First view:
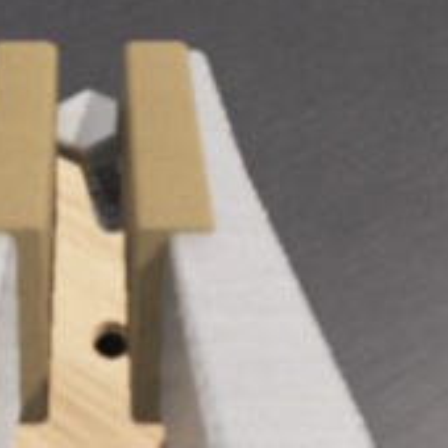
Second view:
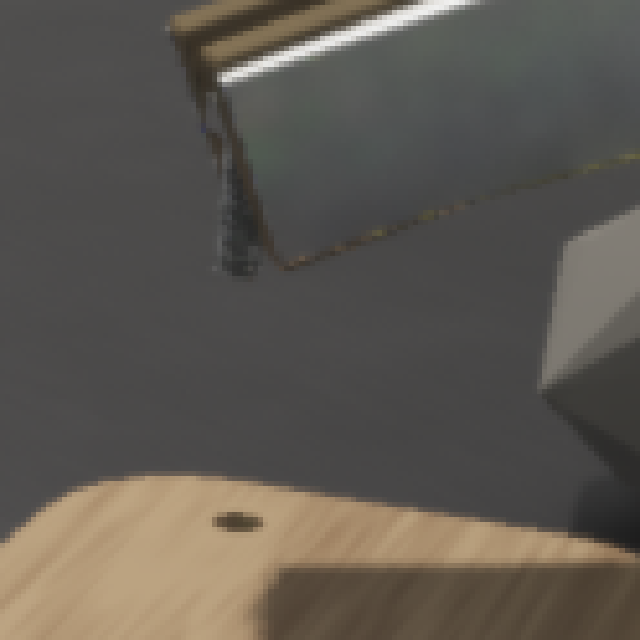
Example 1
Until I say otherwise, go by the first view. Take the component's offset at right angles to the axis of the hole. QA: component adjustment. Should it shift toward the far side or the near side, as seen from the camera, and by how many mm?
Near side, 1.1 mm
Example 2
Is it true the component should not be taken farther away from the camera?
Yes
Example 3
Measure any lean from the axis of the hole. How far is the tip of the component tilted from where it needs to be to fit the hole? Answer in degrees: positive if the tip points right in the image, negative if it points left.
+9°
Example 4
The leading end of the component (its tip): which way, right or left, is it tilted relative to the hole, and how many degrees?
Right, 9°
